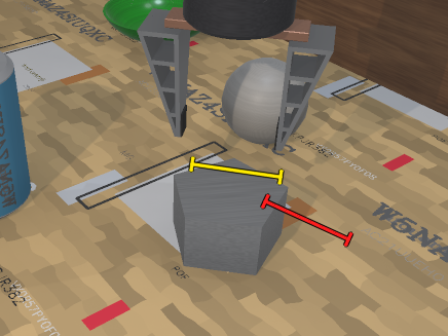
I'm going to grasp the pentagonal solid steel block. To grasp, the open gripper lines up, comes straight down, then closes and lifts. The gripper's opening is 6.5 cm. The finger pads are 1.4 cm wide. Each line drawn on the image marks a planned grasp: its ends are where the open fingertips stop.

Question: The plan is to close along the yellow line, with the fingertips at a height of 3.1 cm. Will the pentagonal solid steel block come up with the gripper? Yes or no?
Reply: No
